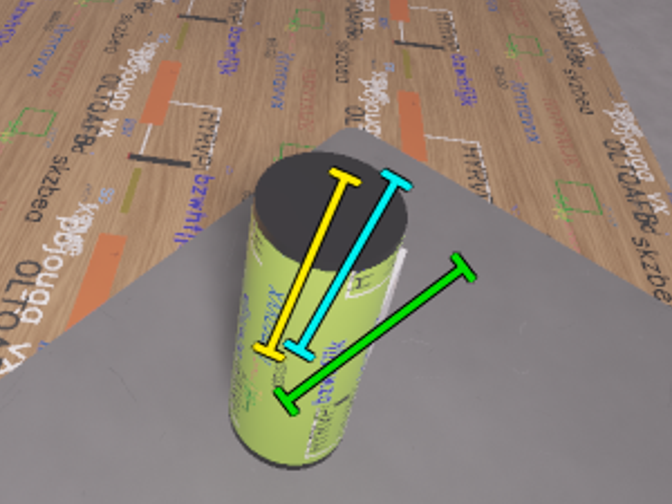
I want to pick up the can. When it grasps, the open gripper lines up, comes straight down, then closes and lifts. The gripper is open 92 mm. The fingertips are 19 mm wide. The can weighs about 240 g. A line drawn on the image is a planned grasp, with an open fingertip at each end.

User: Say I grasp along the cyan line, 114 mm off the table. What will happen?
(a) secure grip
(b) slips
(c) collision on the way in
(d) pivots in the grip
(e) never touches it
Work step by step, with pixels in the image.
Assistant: Open fingertips: (299, 350) and (396, 179)
Way in: clear.
The fingers overlap it by 20 mm from their tips.
Width at the pads: 52 mm
Once gripped, the pads press on it about 5° from head-on.
Weight: about 240 g
Center of mass: (305, 321), 12 mm horizontally from the middle of where it's gripped
The pads can hold that.
Answer: a
